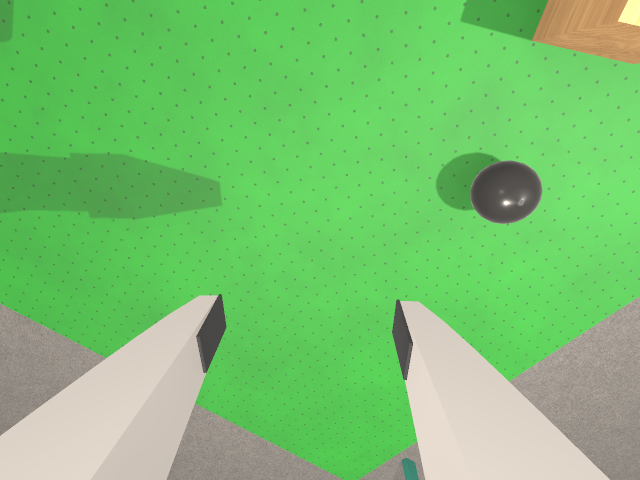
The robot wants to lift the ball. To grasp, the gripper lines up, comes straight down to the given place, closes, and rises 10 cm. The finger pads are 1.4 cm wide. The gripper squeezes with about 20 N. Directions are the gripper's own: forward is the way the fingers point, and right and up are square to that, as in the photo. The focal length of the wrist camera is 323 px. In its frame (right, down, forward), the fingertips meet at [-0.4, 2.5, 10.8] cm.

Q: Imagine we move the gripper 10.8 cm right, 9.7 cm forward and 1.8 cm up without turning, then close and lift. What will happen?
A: It's held firmly, and lifts cleanly.

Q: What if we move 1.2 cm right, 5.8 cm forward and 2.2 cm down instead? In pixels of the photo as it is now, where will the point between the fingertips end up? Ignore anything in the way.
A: [338, 278]
